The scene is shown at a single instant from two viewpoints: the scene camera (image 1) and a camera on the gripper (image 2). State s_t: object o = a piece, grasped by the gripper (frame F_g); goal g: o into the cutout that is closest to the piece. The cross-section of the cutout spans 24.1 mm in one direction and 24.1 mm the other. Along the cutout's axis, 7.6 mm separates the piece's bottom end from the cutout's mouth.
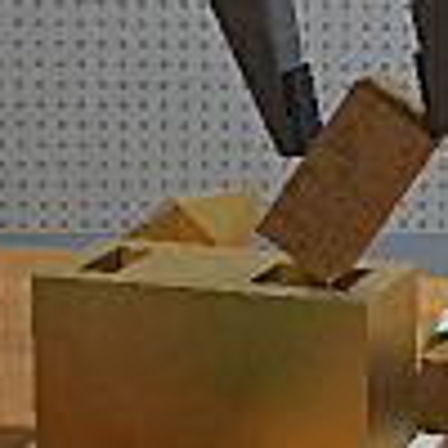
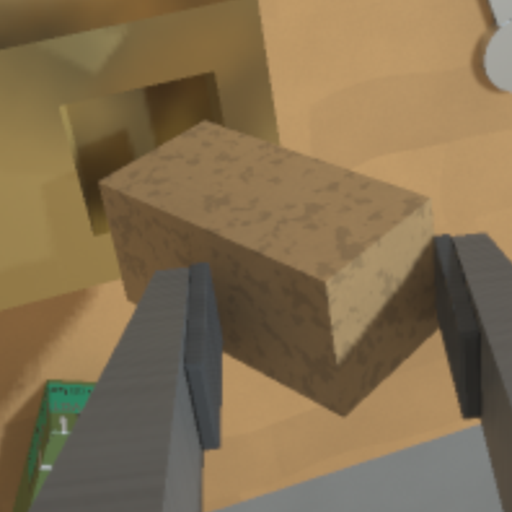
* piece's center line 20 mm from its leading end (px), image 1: (350, 183)
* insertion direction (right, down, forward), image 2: [-0.27, -0.44, 0.86]
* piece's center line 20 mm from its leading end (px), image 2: (258, 249)
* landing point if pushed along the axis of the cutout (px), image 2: (159, 184)

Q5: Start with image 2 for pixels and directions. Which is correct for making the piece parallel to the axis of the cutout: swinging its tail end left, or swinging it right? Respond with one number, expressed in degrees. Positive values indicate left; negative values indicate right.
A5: 33

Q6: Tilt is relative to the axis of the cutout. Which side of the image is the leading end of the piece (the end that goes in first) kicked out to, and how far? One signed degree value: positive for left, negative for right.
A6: 33°
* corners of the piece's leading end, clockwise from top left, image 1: (254, 230), (284, 215), (353, 268), (326, 285)
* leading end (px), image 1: (304, 249)
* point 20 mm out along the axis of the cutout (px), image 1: (311, 194)
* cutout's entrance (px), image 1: (311, 276)
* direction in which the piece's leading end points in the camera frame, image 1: [-0.57, 0.75, 0.34]
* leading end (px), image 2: (166, 209)
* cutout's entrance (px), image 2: (152, 155)

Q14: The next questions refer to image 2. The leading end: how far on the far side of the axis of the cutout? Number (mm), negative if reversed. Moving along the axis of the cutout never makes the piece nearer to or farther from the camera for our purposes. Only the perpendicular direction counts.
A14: 6
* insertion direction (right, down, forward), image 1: [-0.03, 0.96, 0.29]
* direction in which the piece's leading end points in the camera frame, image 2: [-0.75, -0.22, 0.63]
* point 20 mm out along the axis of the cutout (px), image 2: (171, 222)
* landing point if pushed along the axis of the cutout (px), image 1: (304, 280)

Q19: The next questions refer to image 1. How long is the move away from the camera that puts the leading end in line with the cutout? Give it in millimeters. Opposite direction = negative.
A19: 5
